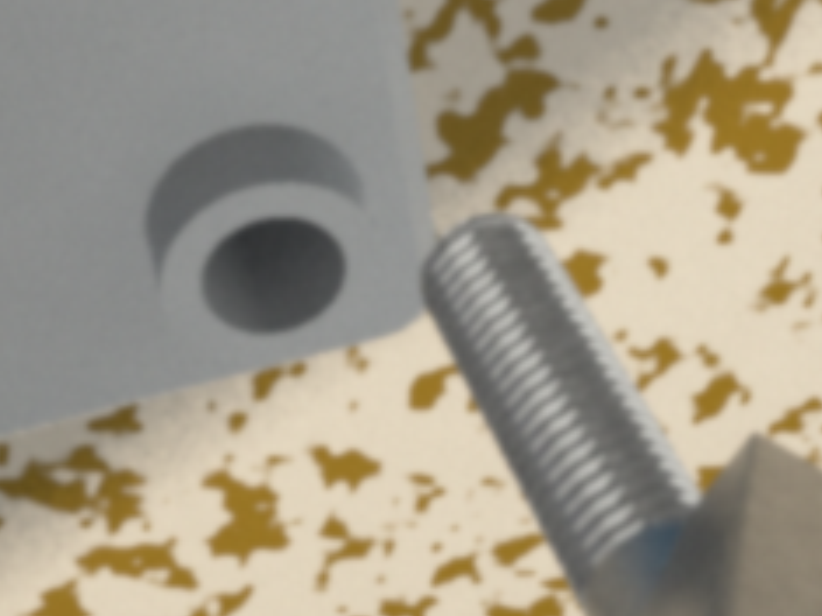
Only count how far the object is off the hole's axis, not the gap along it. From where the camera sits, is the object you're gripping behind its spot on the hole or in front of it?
In front
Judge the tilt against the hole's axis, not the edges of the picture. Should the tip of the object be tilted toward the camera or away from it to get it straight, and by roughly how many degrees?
Toward the camera, 4°
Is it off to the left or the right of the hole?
right
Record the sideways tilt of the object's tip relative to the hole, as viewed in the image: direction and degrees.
Left, 4°
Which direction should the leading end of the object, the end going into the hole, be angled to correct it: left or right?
right
